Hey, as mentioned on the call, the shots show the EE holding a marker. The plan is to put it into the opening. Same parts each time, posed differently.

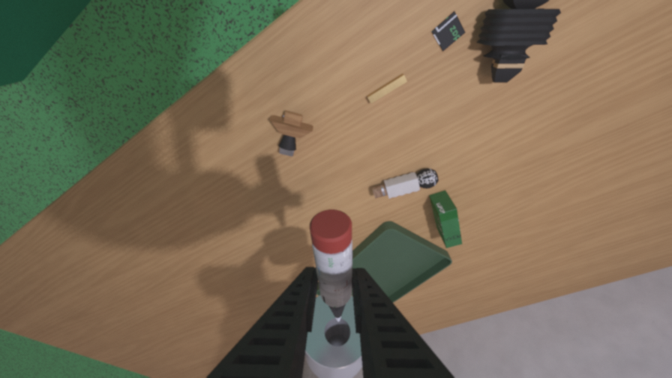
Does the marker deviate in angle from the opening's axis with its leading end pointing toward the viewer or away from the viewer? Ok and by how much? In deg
Toward, 0.3 degrees
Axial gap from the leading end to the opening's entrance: 13 mm

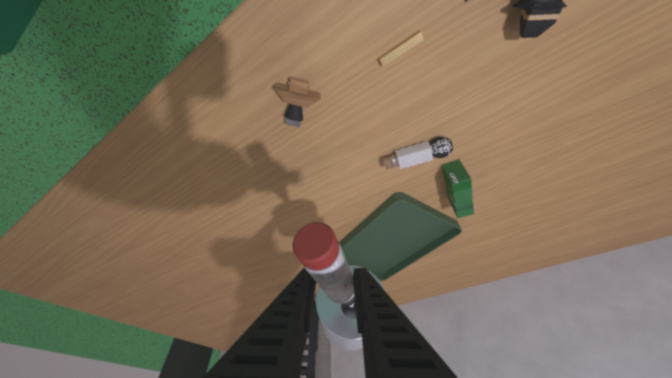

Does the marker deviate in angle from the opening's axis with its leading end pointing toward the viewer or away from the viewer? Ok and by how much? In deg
Away, 3.5 degrees
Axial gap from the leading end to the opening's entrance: 2 mm

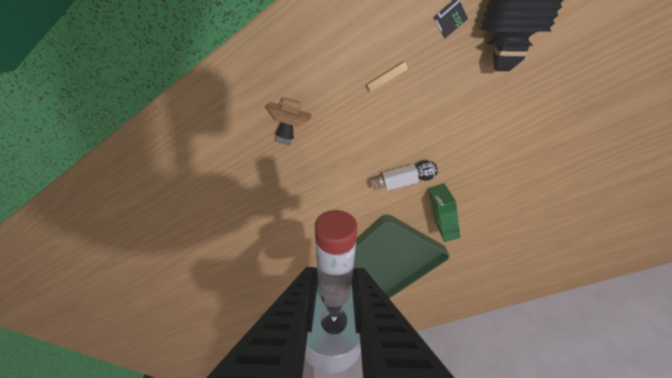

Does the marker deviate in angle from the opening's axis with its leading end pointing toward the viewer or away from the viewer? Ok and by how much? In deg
0.0 degrees
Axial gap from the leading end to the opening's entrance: 1 mm

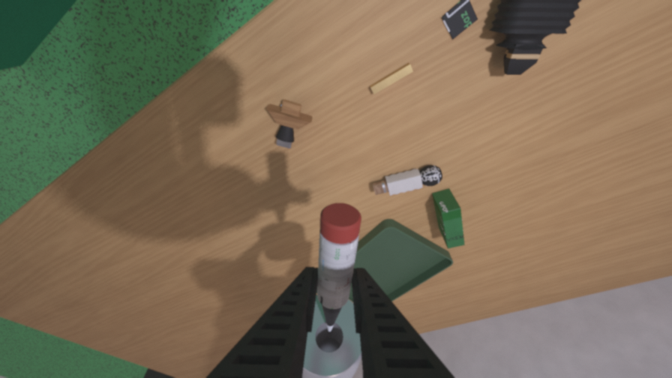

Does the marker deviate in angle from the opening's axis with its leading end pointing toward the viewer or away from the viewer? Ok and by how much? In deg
Toward, 8.0 degrees
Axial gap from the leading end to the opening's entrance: 3 mm
